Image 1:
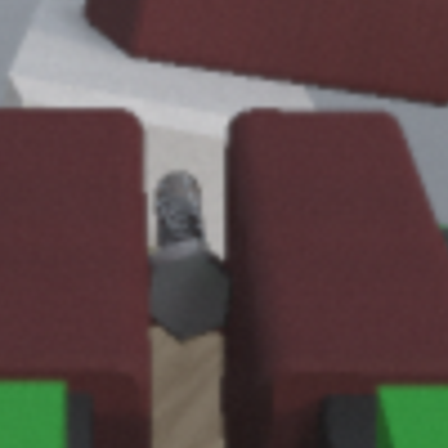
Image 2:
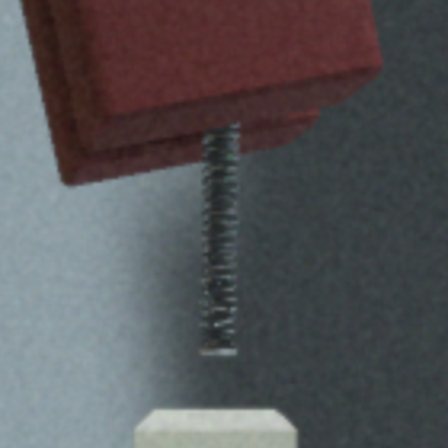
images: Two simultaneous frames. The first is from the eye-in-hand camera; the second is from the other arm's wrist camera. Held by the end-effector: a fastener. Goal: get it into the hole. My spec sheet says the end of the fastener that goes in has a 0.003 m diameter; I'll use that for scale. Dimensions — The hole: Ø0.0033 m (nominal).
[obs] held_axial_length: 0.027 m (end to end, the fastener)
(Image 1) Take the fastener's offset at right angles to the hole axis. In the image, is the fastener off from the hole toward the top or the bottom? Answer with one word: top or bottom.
top
